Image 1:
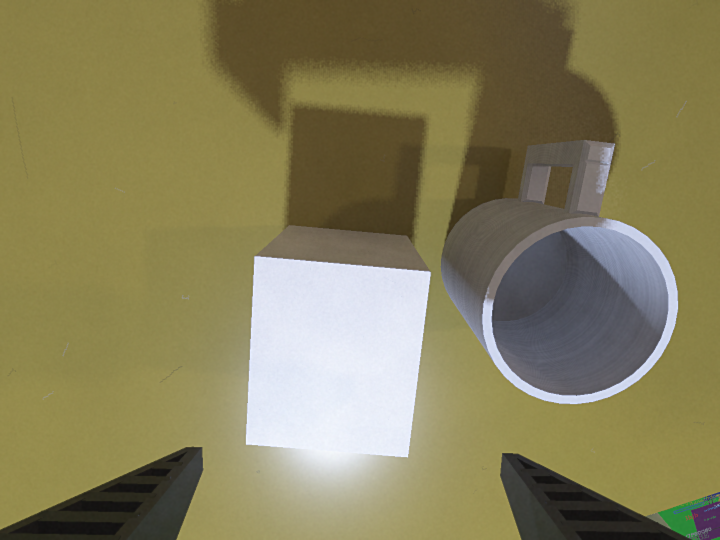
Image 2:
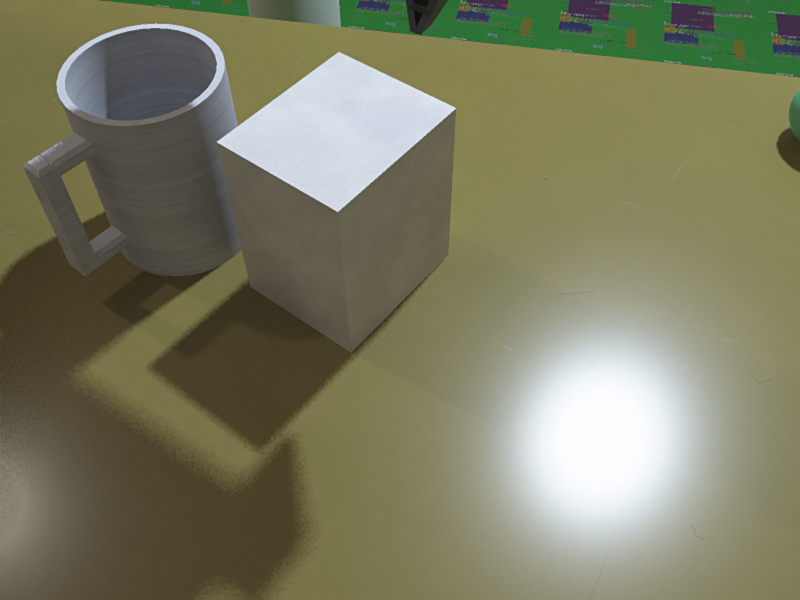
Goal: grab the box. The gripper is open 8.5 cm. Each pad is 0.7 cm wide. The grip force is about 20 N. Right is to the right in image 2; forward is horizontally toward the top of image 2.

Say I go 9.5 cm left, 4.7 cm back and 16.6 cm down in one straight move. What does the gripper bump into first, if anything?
The box
